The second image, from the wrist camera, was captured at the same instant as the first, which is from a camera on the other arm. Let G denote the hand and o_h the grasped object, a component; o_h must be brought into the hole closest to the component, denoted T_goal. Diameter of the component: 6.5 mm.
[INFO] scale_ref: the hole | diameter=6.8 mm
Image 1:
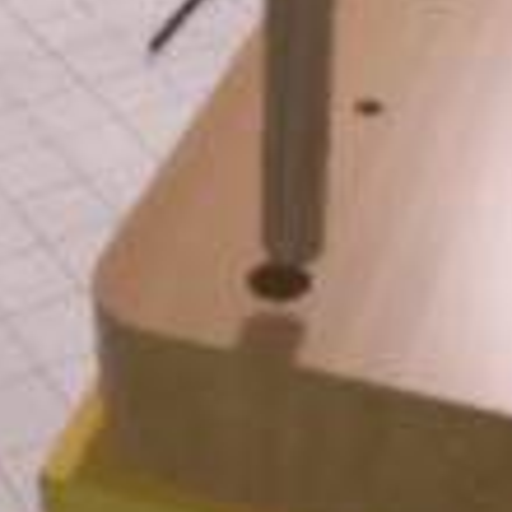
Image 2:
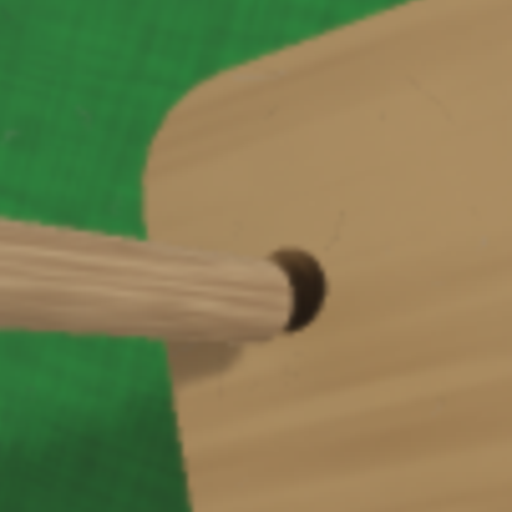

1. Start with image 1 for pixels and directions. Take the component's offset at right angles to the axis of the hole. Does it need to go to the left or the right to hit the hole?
left
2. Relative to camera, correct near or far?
Far
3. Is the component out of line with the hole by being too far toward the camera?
Yes
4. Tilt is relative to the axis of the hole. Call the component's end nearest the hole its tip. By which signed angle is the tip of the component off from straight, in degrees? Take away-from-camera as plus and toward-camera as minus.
+6°
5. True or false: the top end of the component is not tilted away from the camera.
True
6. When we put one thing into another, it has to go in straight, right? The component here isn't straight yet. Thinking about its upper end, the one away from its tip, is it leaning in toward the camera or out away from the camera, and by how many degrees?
In toward the camera, 6 degrees.
